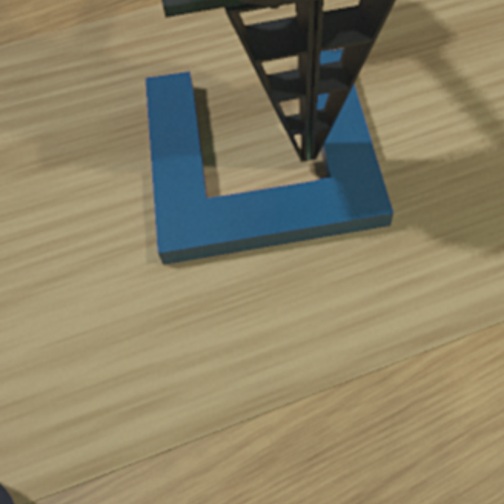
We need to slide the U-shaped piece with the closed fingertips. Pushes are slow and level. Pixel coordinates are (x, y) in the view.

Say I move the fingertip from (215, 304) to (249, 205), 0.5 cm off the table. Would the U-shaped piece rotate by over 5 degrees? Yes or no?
No
